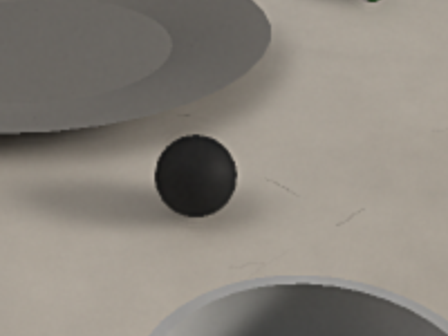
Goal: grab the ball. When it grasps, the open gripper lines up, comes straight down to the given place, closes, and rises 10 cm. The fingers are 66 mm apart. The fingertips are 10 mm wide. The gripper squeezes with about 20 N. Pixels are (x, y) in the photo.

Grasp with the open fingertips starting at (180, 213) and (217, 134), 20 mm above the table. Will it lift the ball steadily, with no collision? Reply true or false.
true
